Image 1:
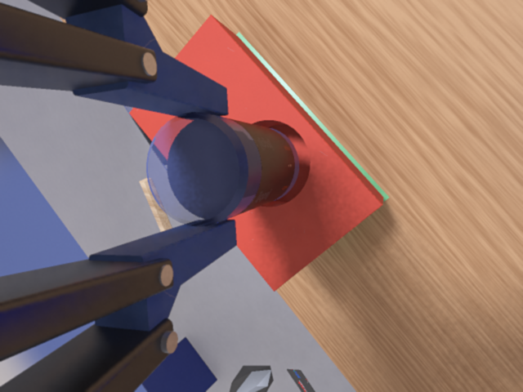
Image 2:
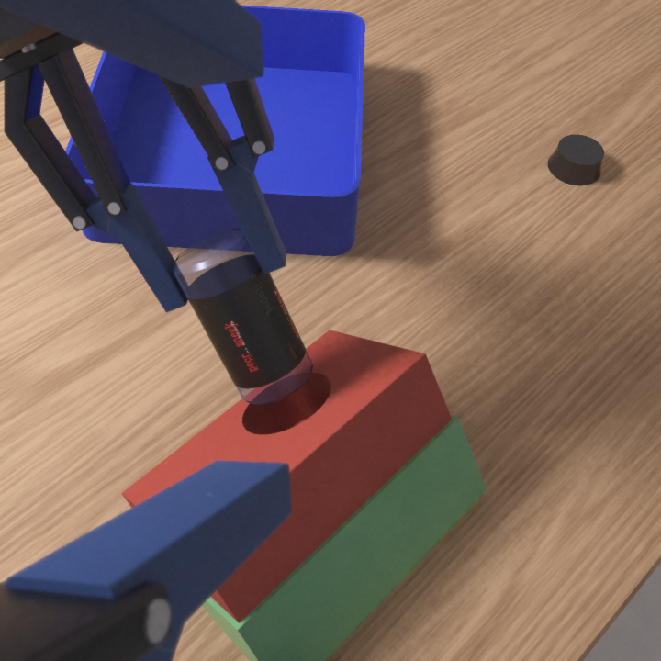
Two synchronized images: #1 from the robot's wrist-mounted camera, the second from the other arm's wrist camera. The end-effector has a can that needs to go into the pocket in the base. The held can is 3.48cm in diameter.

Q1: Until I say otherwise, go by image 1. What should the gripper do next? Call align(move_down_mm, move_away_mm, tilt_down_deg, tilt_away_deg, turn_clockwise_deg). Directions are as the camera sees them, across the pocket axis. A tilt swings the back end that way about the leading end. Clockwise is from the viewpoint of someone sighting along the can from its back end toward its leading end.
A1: align(-0.5, 1.6, 0, 0, 0)
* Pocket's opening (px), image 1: [267, 163]
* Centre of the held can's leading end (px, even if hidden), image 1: [264, 165]
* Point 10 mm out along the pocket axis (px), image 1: [260, 164]
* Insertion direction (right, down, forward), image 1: [0.32, -0.09, 0.94]
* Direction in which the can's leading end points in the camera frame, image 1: [0.32, -0.10, 0.94]
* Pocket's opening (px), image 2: [286, 402]
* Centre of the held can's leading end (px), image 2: [278, 382]
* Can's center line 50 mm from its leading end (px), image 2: [229, 287]
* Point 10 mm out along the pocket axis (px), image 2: [277, 384]
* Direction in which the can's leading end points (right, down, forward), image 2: [0.37, 0.82, 0.44]
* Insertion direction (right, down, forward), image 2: [0.38, 0.82, 0.44]
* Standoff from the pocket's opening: 10.0 mm
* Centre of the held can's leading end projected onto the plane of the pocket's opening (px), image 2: [287, 399]
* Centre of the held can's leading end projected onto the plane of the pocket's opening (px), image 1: [270, 164]
